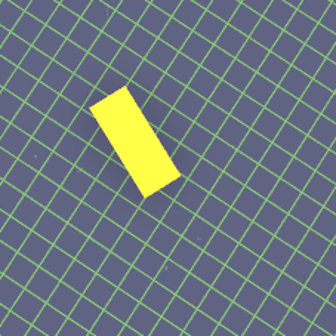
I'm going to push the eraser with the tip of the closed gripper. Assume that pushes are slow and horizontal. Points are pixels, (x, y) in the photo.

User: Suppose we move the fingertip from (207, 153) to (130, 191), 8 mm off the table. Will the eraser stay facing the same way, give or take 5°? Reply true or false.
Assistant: false
